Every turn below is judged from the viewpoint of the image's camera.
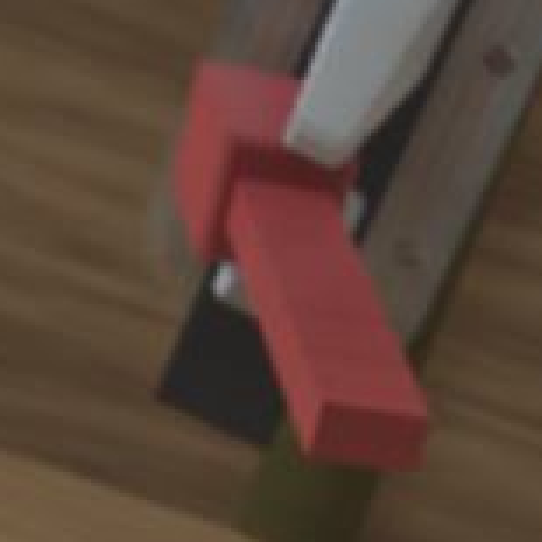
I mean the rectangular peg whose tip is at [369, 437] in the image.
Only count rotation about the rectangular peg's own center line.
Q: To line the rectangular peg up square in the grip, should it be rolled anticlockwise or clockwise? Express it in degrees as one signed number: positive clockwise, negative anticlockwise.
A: 9
